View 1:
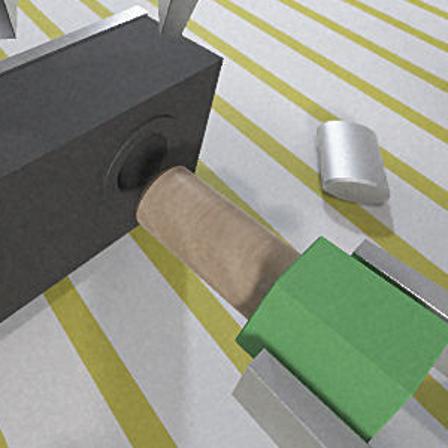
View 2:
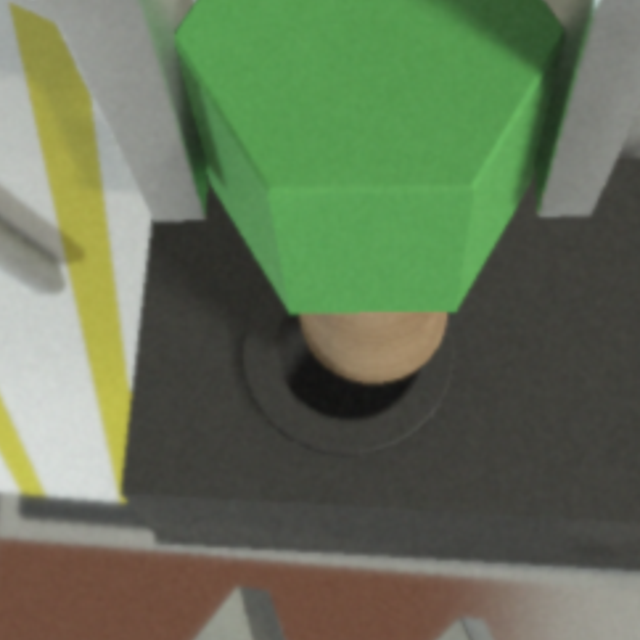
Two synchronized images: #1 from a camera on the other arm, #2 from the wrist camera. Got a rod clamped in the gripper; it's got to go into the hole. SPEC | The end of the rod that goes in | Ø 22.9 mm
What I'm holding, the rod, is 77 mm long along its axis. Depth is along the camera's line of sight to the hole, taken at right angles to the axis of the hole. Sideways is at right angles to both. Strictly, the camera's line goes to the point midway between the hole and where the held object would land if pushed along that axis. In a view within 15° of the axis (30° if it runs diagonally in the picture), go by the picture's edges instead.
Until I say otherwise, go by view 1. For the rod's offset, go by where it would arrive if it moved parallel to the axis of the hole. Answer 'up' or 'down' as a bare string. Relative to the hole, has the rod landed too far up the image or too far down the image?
down
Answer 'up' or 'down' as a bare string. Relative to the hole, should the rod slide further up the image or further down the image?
up
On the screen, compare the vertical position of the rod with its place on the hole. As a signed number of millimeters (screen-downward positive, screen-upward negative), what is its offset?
+4.4 mm
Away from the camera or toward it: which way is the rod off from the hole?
toward
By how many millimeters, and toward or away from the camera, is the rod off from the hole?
0.9 mm toward the camera.
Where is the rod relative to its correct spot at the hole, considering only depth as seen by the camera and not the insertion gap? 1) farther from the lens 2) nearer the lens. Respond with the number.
2
